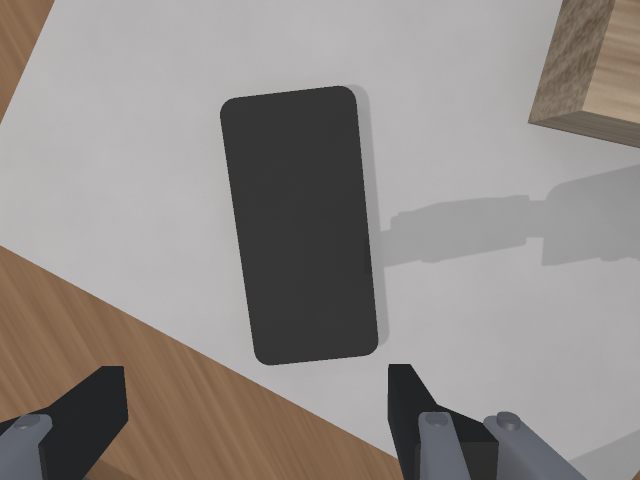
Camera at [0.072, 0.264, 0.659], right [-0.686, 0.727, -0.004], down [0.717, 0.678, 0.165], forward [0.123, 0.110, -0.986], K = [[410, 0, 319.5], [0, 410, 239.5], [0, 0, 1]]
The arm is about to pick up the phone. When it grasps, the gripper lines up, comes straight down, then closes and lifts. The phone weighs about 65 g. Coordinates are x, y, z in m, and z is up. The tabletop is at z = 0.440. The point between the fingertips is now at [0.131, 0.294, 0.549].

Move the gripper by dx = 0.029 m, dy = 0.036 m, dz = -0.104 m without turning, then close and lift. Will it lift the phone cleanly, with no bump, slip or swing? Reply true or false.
false

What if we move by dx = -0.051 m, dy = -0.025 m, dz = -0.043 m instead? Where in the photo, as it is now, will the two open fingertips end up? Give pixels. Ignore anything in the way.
[214, 196] and [418, 194]

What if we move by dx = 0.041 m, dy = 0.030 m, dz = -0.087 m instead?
[200, 394] and [346, 393]

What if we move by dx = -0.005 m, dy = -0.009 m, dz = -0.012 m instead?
[130, 344] and [371, 342]

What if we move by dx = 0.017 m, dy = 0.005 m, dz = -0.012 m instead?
[122, 417] and [355, 416]

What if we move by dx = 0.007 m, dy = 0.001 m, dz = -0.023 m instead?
[147, 374] and [365, 372]

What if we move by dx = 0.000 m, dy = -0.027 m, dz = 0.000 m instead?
[52, 333] and [319, 331]

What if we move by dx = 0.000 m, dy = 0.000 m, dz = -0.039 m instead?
[173, 339] and [372, 338]
